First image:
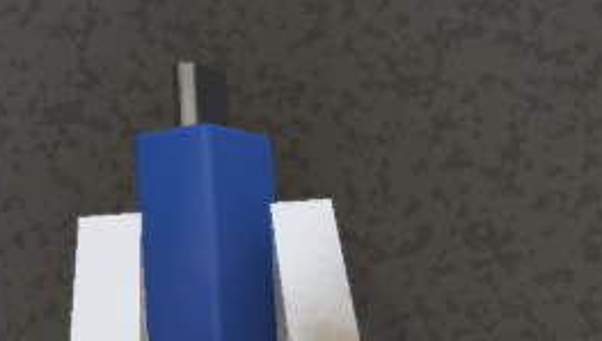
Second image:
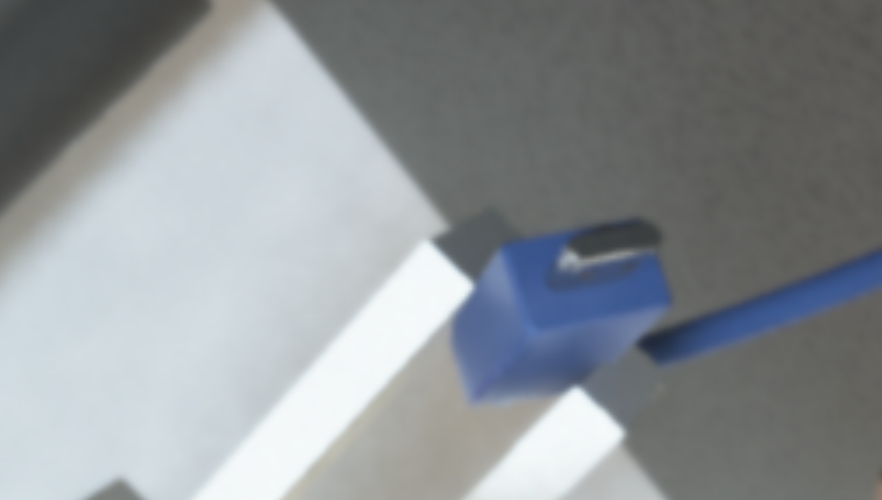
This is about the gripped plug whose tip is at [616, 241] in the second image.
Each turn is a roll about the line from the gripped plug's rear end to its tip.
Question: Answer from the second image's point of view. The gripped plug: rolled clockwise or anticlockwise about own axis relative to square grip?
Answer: Clockwise
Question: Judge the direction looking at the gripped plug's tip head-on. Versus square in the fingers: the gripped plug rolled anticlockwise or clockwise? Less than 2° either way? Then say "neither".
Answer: Clockwise
